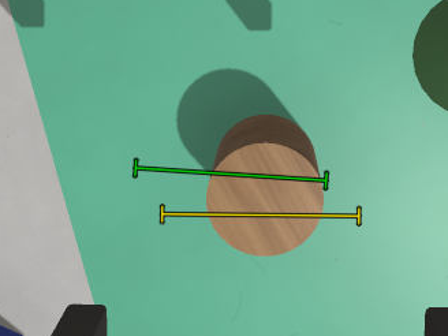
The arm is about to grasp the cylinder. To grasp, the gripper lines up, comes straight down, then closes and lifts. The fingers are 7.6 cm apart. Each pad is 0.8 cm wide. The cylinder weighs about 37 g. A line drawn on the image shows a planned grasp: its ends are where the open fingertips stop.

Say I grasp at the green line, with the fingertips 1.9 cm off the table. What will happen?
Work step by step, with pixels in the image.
Open fingertips: (135, 167) and (326, 180)
Way in: clear.
The fingers overlap it by 2.4 cm from their tips.
Width at the pads: 4.2 cm
Once gripped, the pads press on it head-on.
Weight: about 37 g
Center of mass: (265, 180), 0.1 cm horizontally from the middle of where it's gripped
The pads can hold that.
Answer: It's held firmly, and lifts cleanly.
